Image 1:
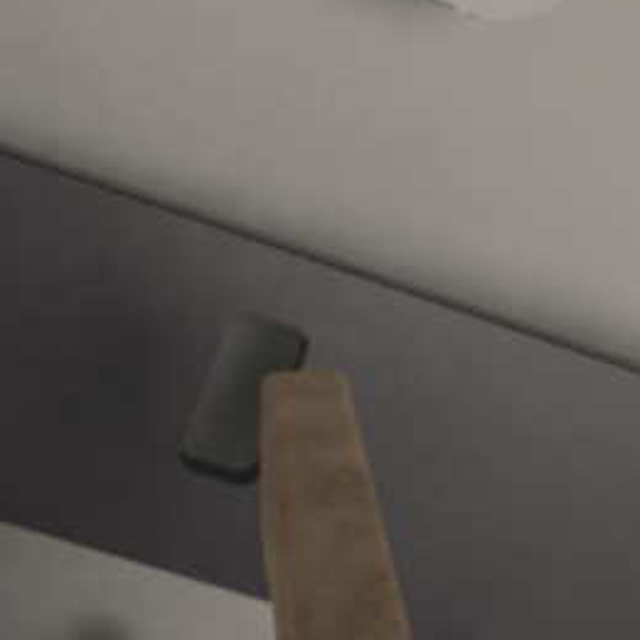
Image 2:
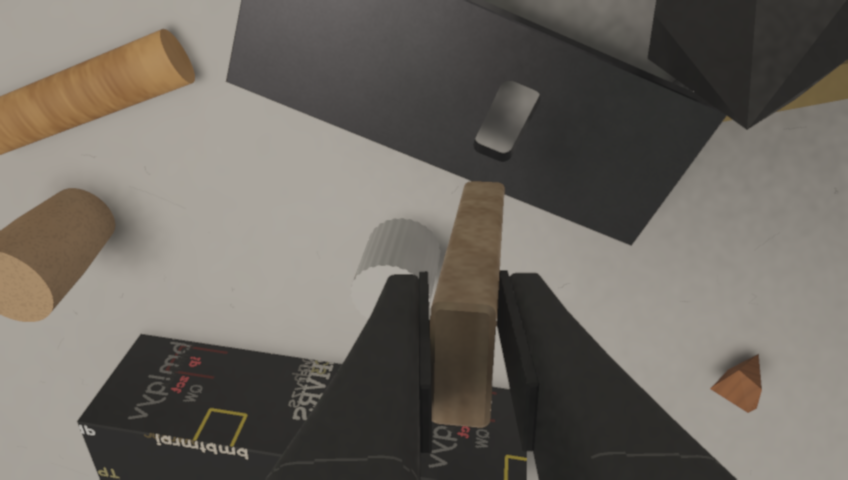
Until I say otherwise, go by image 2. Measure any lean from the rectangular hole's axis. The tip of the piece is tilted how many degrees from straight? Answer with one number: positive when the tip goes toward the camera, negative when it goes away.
-13.2°
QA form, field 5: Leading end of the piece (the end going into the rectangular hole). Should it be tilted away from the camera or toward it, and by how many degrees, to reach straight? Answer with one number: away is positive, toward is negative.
-13.2°
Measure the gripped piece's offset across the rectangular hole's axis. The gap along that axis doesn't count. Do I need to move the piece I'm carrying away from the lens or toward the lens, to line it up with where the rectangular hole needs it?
I need to move it toward the lens.
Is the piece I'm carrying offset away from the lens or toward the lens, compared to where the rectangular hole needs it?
It's offset away from the lens.
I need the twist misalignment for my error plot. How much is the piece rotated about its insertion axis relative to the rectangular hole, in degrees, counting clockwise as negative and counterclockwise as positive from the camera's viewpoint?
21.9°
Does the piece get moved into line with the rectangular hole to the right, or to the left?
right
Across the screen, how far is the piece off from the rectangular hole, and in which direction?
3.0 mm to the left
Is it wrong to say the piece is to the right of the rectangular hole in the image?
Yes
